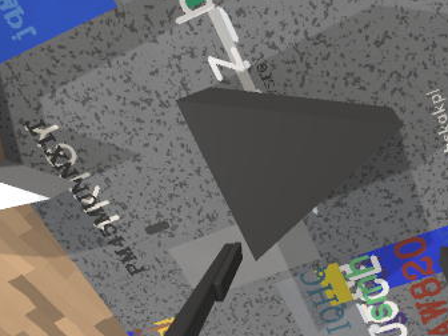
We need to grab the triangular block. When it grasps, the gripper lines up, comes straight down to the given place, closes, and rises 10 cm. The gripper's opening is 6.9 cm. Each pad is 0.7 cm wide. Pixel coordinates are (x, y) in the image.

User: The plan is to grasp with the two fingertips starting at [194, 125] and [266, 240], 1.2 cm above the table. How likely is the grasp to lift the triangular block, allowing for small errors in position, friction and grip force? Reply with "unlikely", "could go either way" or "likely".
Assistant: could go either way
